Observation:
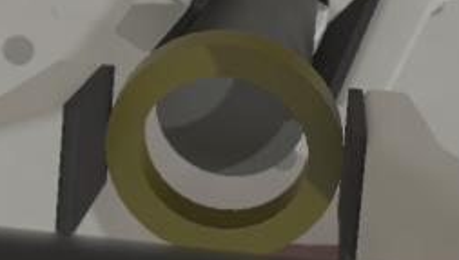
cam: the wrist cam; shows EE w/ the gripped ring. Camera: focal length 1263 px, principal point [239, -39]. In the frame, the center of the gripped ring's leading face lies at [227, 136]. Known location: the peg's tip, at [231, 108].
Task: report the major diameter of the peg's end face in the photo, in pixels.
152 px
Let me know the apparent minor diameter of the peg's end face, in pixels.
136 px
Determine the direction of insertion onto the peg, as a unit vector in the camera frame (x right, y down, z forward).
[0.09, -0.33, 0.94]
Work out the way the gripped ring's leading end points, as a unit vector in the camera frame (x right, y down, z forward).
[0.09, -0.33, 0.94]
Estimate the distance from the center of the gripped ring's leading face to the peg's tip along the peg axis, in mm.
7 mm
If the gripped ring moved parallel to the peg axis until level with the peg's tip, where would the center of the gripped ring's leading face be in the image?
[233, 108]
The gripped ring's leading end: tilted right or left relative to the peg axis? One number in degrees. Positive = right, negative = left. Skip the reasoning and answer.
0
